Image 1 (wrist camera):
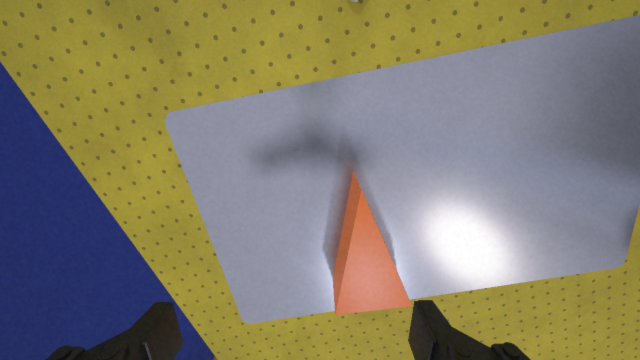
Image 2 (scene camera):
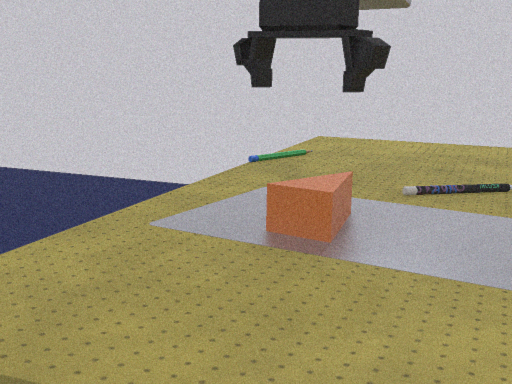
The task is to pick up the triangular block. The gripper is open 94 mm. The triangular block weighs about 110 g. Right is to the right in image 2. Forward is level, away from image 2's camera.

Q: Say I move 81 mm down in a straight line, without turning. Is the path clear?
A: No.
